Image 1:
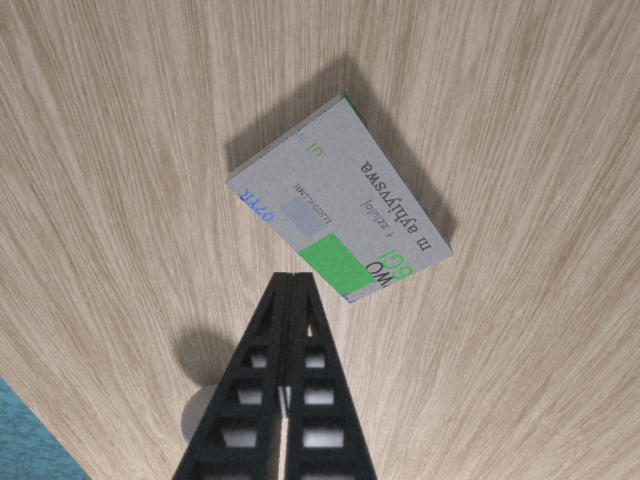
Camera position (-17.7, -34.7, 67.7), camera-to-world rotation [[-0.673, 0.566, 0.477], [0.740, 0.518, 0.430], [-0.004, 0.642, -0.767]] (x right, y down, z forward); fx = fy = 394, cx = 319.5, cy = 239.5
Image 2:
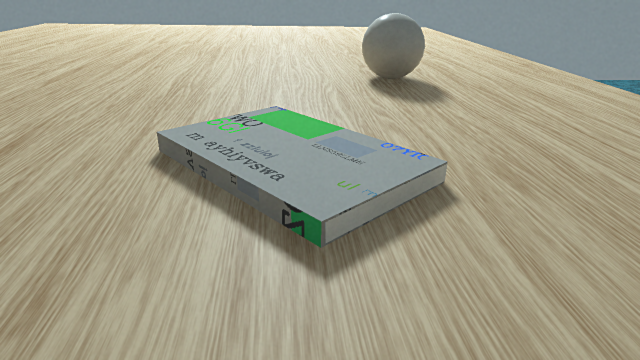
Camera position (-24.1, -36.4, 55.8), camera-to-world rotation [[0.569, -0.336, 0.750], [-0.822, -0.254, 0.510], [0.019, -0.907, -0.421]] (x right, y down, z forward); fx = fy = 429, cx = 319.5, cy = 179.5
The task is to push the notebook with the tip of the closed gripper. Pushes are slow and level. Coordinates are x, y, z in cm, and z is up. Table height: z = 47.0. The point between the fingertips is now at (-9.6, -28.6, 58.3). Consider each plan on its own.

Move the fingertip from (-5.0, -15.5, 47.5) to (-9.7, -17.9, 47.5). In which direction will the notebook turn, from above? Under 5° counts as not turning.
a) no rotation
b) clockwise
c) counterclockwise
c

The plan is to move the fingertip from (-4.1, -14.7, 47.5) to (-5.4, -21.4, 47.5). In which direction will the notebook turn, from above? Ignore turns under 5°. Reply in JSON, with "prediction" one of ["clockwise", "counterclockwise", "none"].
{"prediction": "clockwise"}

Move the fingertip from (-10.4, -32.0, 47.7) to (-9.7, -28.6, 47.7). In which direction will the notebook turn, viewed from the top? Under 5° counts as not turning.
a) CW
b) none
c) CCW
b

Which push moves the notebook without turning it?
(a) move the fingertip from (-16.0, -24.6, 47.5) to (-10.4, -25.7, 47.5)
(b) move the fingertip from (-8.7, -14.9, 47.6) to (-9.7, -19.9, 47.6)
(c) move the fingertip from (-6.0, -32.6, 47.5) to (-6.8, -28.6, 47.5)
(c)

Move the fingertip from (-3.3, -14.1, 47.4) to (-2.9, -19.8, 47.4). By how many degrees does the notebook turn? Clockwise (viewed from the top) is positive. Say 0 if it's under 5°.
15

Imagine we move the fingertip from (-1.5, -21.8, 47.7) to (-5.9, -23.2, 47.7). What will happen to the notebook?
It slides along with almost no turn.

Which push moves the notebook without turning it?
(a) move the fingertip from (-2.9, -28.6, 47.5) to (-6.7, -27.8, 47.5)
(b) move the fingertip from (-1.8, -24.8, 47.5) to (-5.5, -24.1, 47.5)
(b)

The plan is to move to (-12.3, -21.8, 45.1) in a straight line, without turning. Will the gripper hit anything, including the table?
Yes

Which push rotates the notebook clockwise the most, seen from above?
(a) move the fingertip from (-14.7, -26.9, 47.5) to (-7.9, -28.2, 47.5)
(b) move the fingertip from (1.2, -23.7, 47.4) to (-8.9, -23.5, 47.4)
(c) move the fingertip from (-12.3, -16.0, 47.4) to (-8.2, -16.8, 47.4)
(c)

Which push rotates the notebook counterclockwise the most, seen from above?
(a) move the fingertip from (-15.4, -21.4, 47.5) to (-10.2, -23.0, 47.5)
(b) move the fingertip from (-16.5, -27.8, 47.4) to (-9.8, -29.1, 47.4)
(b)
